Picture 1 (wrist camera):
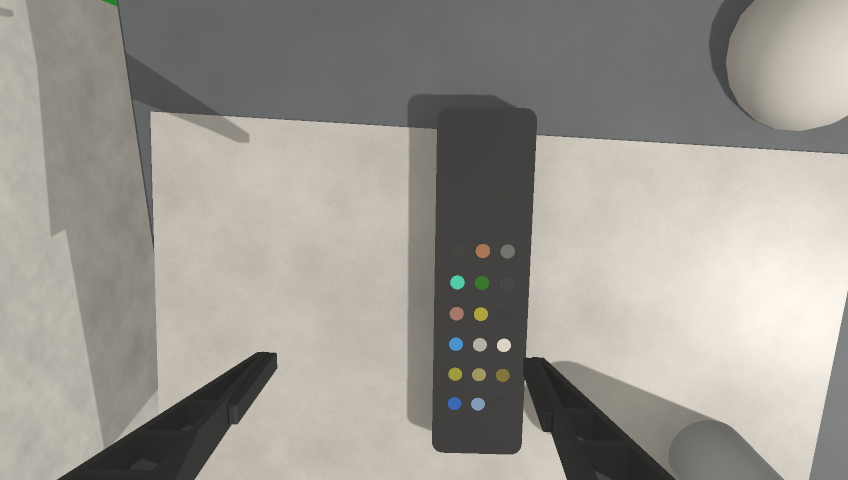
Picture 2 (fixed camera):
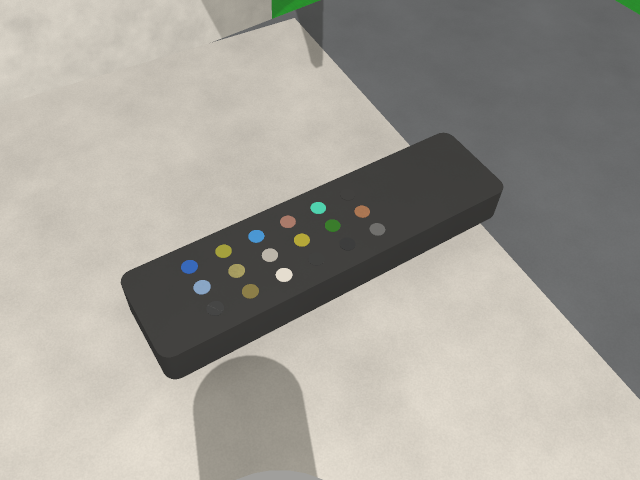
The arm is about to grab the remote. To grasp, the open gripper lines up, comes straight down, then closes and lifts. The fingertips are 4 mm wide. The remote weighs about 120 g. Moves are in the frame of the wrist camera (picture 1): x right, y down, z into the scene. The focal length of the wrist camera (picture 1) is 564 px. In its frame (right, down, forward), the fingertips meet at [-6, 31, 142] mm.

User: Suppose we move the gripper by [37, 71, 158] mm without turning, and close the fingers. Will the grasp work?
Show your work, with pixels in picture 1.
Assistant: Open fingertips: [424, 429] and [540, 432]
Their height above the table: 11 mm
Way in: clear.
The fingers overlap it by 8 mm from their tips.
Width at the pads: 46 mm
Once gripped, the pads press on it head-on.
Weight: about 120 g
Center of mass: [480, 285], 79 mm horizontally from the middle of where it's gripped
The pads can hold that.
Answer: Yes
